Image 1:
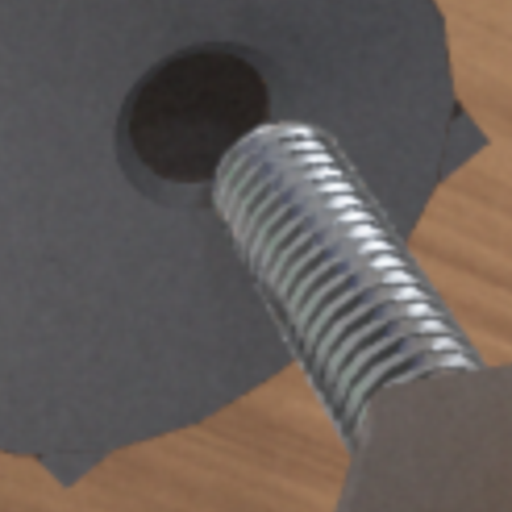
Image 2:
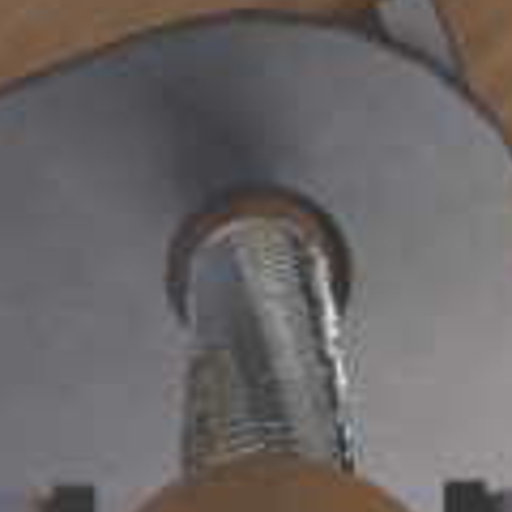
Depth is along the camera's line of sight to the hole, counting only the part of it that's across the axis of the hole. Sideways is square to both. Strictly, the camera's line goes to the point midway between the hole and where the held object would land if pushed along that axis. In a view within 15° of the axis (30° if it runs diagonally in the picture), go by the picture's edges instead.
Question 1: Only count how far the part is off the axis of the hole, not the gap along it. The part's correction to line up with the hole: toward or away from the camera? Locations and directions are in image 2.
Away
